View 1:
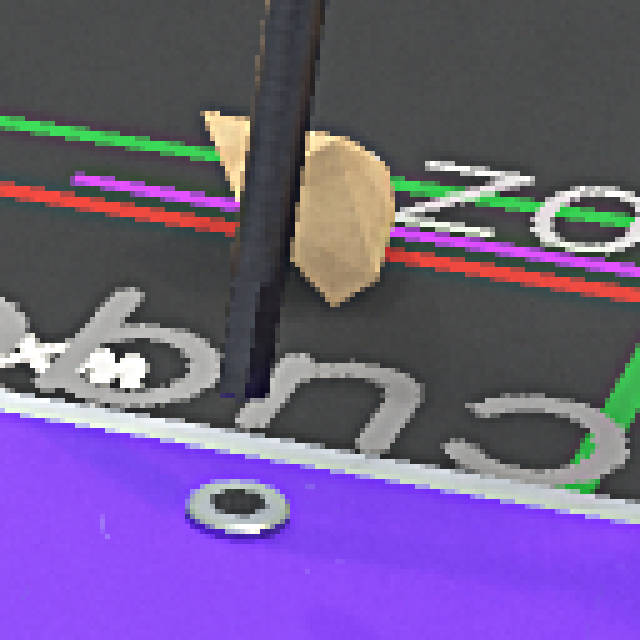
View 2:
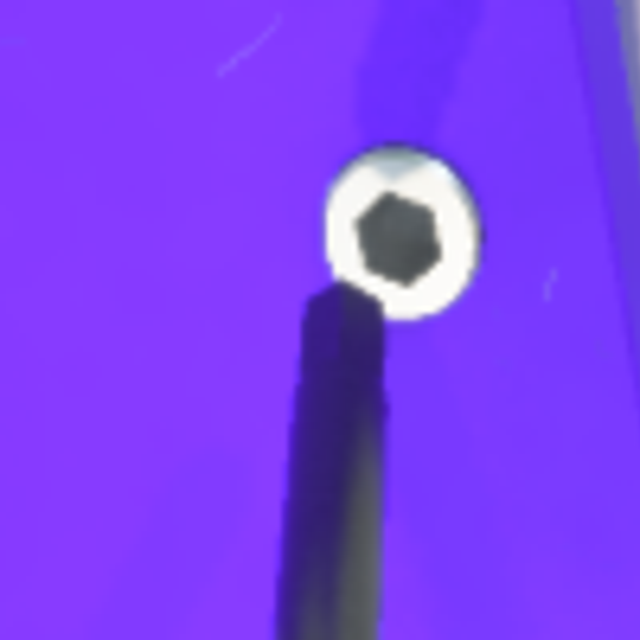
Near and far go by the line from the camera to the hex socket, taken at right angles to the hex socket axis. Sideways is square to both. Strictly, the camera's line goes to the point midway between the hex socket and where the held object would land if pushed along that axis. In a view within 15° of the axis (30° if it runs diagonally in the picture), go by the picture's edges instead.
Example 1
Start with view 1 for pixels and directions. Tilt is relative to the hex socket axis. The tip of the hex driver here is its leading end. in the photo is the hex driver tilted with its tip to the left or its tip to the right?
left

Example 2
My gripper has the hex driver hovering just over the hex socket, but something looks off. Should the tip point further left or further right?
Further right.

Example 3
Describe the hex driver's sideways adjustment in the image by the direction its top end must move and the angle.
Left, 3.9°

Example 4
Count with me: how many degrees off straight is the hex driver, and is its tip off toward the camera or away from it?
10.4 degrees, toward the camera.

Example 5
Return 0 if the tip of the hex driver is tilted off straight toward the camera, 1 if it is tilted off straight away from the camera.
0

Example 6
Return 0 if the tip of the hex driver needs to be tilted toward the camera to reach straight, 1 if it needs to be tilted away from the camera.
1
